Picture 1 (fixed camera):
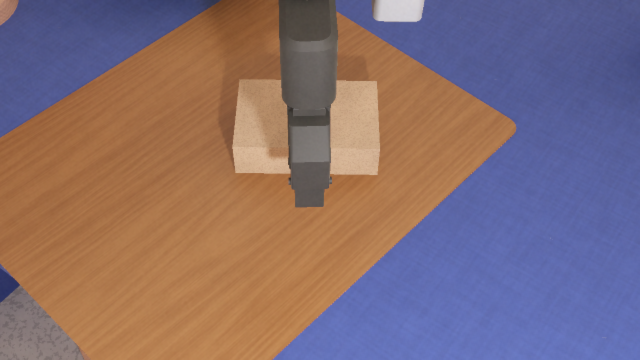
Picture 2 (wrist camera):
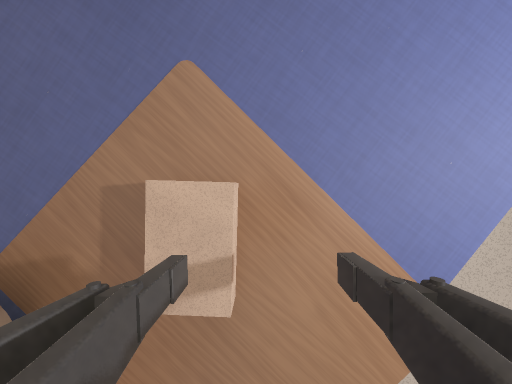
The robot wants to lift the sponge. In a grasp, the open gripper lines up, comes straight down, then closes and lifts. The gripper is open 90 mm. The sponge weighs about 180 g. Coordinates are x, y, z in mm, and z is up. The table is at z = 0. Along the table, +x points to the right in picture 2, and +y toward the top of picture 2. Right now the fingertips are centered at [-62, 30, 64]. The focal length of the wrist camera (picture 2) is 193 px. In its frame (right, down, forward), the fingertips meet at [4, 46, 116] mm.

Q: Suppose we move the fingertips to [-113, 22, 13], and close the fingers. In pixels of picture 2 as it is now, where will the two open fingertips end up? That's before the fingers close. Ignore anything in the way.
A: [151, 253] and [253, 251]

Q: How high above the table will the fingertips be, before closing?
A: 13 mm

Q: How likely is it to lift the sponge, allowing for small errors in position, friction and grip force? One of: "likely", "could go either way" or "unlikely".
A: likely

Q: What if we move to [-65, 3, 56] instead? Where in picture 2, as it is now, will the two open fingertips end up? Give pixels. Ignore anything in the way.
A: [186, 305] and [325, 304]

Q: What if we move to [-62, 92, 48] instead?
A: [195, 170] and [328, 167]

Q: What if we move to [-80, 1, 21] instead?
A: [185, 282] and [293, 280]

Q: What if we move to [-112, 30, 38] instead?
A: [133, 254] and [253, 252]
